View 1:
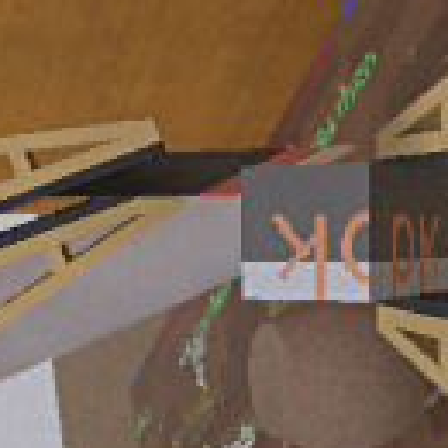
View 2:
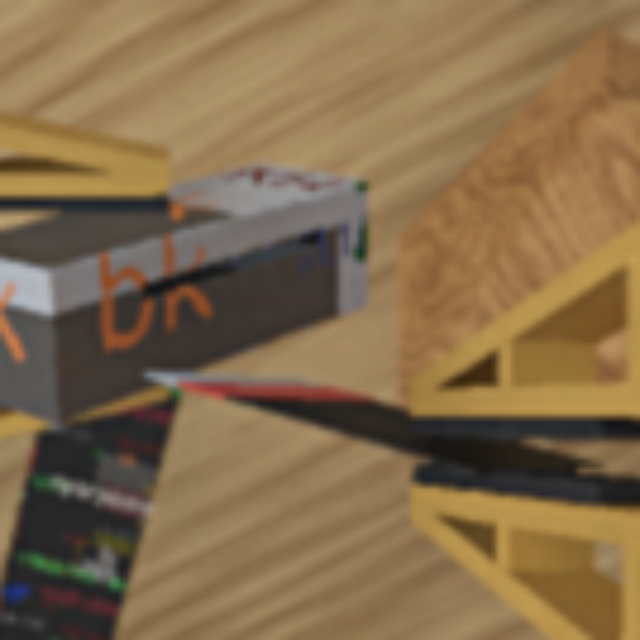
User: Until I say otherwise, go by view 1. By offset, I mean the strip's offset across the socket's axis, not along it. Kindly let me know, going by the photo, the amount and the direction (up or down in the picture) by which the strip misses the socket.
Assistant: Up, 11 mm
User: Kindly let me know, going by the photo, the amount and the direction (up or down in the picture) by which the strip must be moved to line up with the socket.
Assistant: Down, 11 mm
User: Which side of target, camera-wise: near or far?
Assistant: Near.
